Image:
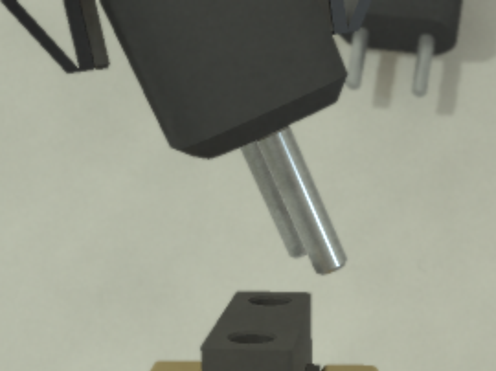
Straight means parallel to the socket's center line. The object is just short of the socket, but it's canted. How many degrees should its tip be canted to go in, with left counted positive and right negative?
+24°
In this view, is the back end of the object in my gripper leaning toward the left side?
Yes
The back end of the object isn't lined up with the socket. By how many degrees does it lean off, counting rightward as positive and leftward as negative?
-24°
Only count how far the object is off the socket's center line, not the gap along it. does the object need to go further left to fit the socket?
yes
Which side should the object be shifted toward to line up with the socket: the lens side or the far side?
the lens side
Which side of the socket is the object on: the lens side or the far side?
the far side
